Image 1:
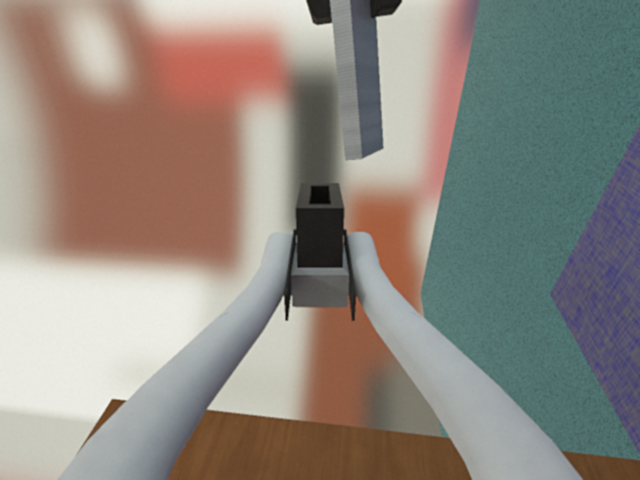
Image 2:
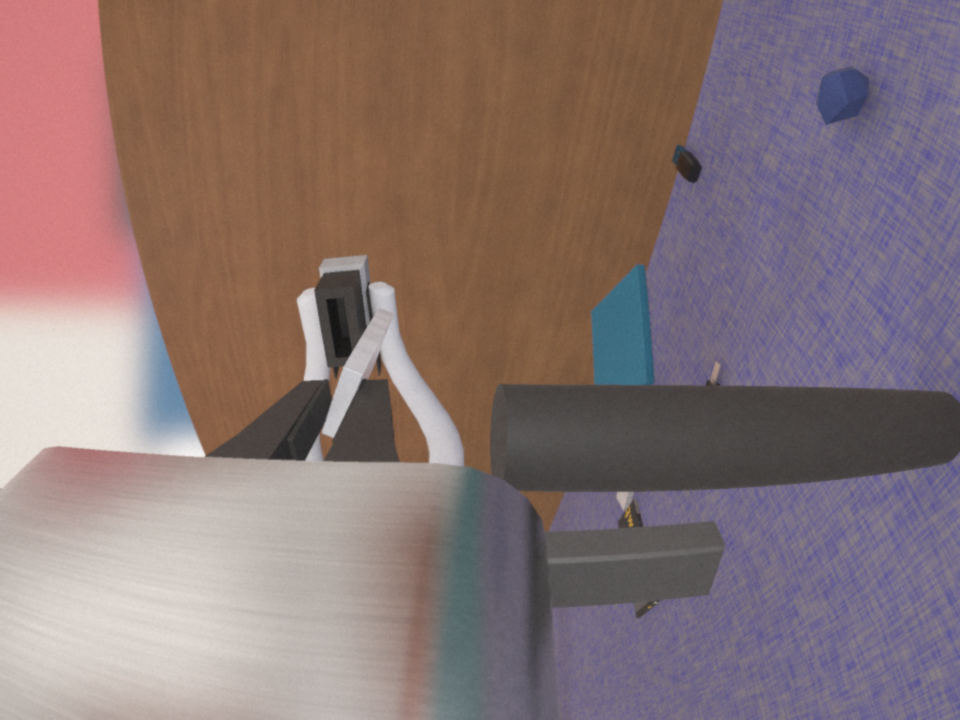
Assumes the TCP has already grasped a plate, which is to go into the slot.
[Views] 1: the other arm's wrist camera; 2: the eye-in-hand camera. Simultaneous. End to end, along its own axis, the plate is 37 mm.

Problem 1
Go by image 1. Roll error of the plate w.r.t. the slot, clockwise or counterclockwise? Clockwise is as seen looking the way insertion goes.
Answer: Clockwise
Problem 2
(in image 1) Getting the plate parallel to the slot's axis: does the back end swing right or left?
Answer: Right
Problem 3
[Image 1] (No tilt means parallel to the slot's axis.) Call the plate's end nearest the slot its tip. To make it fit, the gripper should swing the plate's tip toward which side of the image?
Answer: Left
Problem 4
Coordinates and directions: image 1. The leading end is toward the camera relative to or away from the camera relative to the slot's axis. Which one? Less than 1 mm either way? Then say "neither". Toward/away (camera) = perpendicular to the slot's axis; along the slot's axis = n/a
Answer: Away
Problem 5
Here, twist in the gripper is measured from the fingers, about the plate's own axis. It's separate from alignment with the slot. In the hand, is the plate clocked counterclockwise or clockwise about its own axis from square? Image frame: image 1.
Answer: Clockwise
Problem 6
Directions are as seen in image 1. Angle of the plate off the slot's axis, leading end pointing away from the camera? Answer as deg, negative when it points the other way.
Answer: -2
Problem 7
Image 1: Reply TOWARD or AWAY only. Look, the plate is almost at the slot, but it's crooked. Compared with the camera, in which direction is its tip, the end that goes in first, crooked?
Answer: TOWARD
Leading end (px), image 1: (365, 154)
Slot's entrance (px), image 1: (319, 194)
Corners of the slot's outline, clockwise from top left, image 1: (310, 185), (329, 185), (331, 204), (308, 204)
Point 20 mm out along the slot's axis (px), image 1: (319, 115)
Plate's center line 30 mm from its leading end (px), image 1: (356, 21)
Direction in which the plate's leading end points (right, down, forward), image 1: [0.12, 0.93, 0.34]
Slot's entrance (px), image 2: (339, 328)
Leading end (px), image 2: (376, 338)
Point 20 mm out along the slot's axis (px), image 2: (328, 359)
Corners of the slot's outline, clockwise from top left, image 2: (325, 299), (344, 297), (353, 356), (335, 358)
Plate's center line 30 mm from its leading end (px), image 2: (348, 390)
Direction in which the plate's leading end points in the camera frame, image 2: [0.03, -0.42, 0.91]
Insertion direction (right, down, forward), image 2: [-0.09, -0.46, 0.88]
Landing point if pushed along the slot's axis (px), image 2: (379, 323)
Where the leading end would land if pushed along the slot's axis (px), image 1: (363, 193)
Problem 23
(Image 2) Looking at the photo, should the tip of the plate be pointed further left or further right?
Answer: It should be pointed further left.
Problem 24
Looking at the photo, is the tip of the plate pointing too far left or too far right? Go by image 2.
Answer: It's pointing too far right.
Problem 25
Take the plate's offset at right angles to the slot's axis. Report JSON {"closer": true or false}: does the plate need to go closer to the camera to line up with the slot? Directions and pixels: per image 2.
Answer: {"closer": false}
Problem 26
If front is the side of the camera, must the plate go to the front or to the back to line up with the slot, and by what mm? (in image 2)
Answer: To the back, 5.0 mm.
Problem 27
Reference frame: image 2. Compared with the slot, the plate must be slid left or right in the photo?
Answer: Left
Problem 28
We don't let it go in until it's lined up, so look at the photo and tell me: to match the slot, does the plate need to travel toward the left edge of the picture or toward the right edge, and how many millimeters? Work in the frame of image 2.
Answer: Toward the left edge, 10.8 mm
